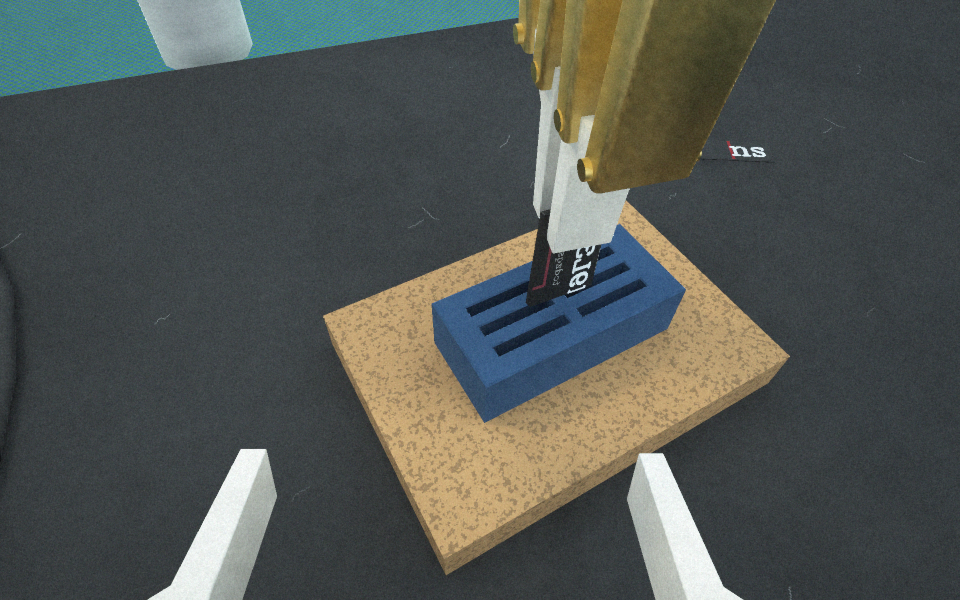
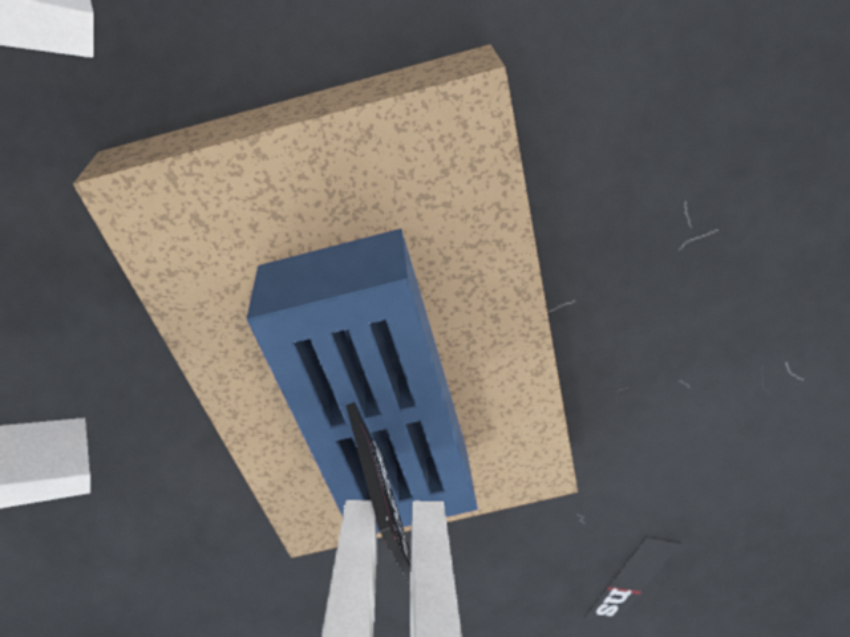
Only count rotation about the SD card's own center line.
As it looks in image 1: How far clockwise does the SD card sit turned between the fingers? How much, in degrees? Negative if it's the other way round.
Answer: -16
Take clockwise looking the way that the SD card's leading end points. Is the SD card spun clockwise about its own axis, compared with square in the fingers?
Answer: No
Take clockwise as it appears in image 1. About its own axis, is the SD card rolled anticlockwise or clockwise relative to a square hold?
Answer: Anticlockwise
